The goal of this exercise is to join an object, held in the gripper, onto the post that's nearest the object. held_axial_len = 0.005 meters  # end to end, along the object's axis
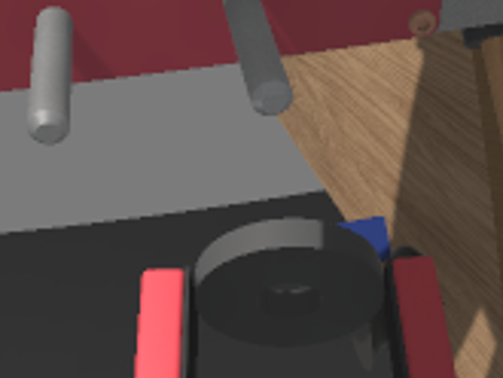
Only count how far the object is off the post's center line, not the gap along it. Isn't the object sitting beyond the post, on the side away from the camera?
No
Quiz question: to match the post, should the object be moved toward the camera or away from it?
Away from it
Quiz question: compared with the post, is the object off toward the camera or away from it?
Toward it
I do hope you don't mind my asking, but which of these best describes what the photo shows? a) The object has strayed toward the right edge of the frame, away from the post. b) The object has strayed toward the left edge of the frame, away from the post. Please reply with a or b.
b
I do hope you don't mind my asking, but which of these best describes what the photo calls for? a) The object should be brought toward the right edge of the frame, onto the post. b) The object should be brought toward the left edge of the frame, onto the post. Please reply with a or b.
a
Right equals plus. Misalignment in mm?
-6 mm
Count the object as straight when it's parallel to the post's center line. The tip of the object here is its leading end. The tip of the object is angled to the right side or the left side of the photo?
It is angled to the right side.
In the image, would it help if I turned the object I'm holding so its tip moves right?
No
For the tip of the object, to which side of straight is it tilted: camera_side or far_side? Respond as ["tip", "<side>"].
["tip", "camera_side"]
